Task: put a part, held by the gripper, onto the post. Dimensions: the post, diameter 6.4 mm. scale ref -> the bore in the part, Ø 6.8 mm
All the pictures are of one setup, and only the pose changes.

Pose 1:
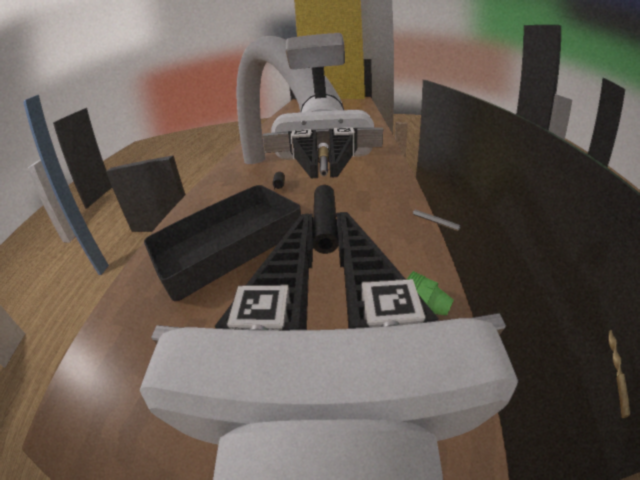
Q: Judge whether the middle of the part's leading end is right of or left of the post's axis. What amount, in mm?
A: 0.0 mm

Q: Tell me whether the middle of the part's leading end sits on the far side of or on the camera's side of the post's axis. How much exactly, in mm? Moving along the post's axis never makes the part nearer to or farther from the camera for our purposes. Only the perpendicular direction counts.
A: far side, 0.1 mm

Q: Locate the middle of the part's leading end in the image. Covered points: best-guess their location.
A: (324, 193)

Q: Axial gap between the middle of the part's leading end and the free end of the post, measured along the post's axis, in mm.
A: 27.9 mm

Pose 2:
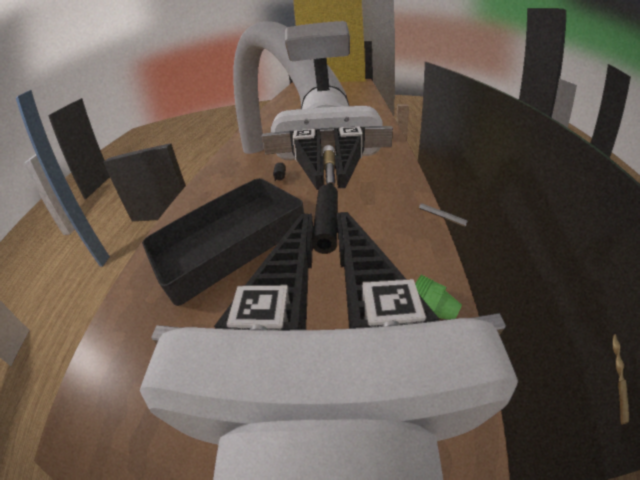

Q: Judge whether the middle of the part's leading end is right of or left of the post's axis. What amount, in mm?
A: left, 2.0 mm

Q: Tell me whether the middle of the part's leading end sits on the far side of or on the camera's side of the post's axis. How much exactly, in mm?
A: far side, 0.1 mm

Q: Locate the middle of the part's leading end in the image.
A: (328, 193)

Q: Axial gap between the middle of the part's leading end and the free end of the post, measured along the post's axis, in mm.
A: 8.6 mm

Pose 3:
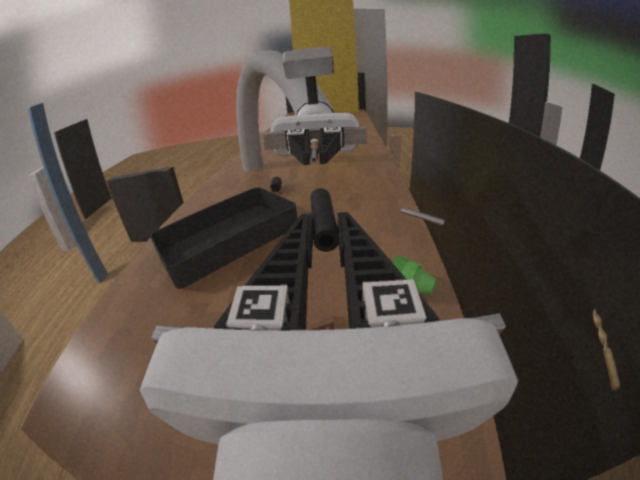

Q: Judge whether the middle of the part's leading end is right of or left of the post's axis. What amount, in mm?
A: right, 4.3 mm

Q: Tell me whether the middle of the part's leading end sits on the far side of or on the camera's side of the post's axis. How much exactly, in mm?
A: camera's side, 0.5 mm

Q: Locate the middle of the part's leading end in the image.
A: (320, 197)

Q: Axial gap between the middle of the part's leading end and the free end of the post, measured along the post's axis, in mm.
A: Unclear at this size: roughly 52 to 75 mm. A closer look would settle it.

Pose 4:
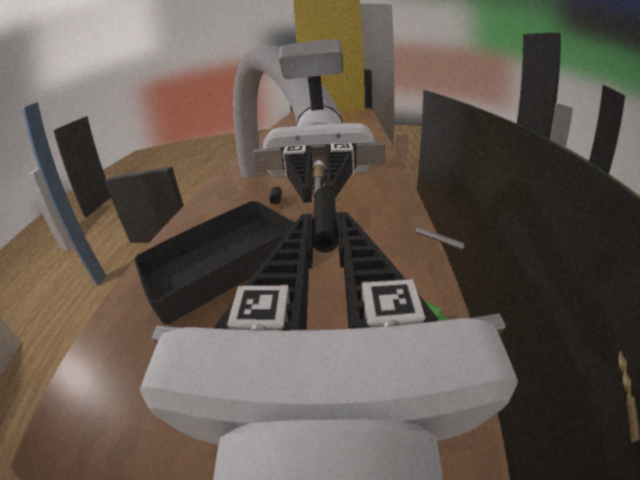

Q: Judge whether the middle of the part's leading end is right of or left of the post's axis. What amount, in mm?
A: right, 4.1 mm

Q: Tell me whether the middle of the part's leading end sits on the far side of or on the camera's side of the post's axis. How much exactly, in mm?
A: camera's side, 1.3 mm

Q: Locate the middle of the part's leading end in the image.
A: (324, 195)

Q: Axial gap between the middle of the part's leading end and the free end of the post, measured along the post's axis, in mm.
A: 0.3 mm

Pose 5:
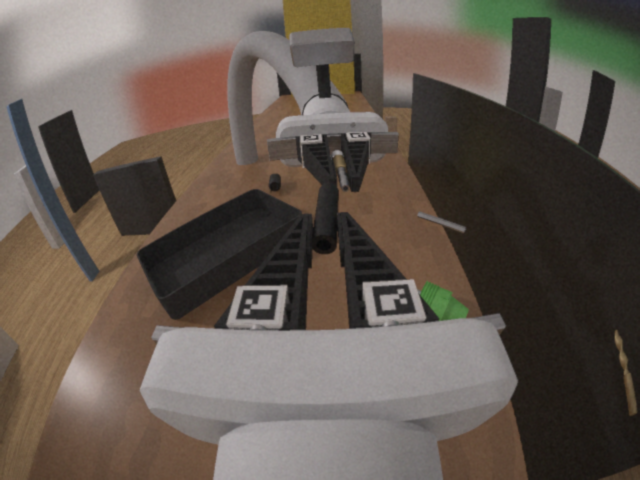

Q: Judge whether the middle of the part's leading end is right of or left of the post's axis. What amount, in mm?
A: left, 10.1 mm

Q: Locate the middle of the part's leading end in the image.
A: (328, 191)

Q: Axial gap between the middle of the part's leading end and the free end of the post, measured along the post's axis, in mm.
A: 3.5 mm

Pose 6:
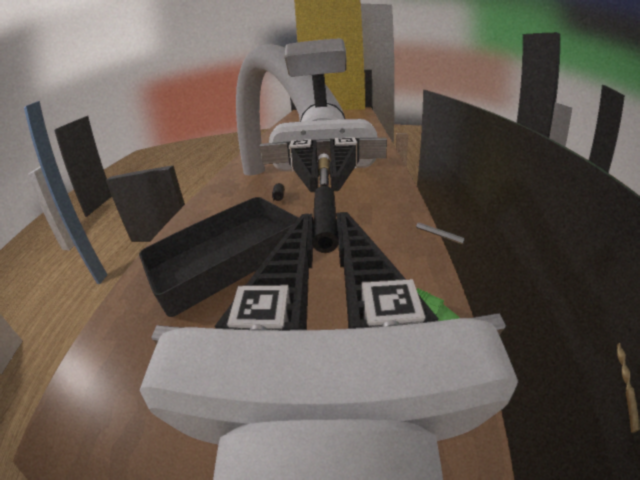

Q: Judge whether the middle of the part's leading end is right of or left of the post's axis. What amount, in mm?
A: 0.0 mm

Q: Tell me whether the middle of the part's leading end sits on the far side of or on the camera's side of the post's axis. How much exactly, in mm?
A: 0.0 mm

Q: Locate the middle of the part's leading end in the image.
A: (324, 194)

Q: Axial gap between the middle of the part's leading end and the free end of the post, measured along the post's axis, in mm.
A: 10.9 mm
